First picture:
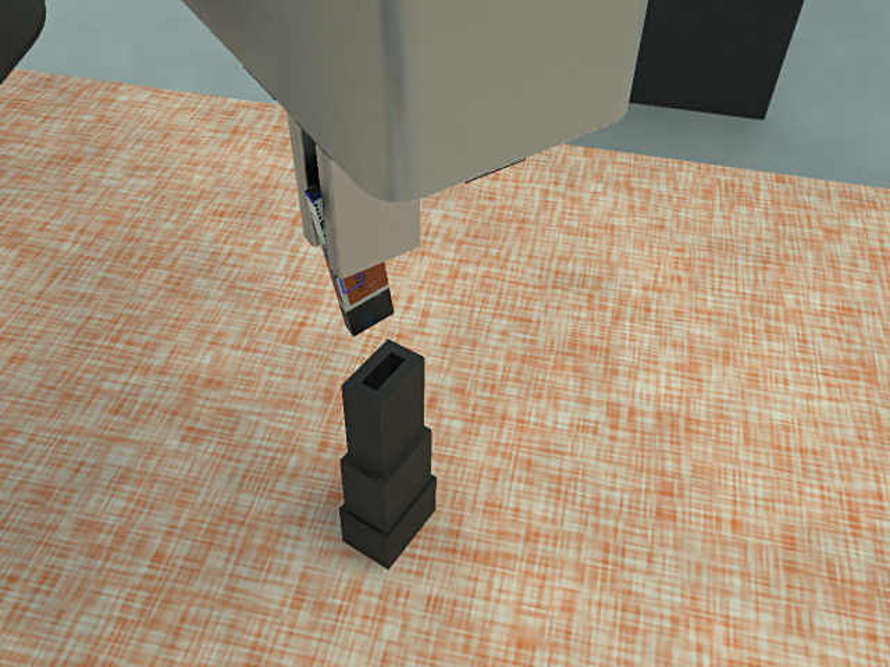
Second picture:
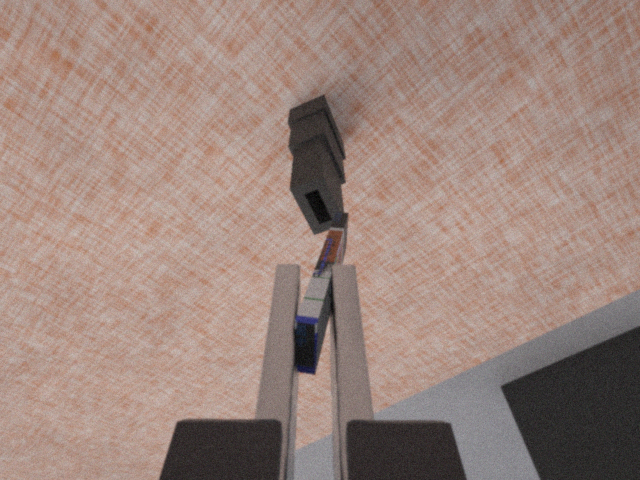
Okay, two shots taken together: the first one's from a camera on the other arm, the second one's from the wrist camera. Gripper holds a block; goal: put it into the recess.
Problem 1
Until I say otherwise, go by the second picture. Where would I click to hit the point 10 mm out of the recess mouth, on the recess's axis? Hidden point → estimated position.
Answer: (318, 221)
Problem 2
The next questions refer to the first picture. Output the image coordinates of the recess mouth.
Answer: (383, 371)
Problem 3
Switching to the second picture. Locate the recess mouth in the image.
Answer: (318, 207)
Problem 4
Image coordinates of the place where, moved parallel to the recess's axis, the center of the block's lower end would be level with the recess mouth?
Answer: (339, 208)
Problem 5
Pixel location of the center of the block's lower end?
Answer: (341, 230)
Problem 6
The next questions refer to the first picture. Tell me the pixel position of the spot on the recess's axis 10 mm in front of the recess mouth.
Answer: (382, 348)
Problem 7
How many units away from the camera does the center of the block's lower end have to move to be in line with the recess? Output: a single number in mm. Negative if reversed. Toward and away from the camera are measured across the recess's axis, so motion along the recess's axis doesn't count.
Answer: -7.6
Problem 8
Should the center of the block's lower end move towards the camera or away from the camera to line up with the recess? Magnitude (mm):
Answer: towards, 7.6 mm
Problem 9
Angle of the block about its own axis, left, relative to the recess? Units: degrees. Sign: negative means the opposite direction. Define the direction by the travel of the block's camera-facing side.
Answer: 23.6
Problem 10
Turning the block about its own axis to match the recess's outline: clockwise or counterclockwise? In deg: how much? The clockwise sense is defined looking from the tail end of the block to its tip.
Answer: counterclockwise, 23.6°
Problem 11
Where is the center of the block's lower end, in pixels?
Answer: (370, 320)
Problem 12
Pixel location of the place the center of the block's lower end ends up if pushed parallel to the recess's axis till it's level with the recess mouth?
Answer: (372, 353)
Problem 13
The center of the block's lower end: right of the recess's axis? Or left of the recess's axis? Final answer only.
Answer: left
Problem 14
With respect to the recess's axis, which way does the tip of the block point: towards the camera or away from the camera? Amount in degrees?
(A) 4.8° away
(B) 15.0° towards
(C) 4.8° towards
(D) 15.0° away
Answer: D
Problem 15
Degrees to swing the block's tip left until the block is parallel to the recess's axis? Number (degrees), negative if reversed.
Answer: 5.5
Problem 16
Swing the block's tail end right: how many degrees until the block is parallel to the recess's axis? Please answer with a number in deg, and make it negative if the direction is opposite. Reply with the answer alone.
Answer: 5.5
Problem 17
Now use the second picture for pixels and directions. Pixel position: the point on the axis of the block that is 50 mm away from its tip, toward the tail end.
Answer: (317, 309)
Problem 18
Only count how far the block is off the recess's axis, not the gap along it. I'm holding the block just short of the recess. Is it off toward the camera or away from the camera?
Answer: It's off away from the camera.
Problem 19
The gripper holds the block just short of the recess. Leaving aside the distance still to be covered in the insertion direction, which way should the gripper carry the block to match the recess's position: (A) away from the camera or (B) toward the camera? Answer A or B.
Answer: B
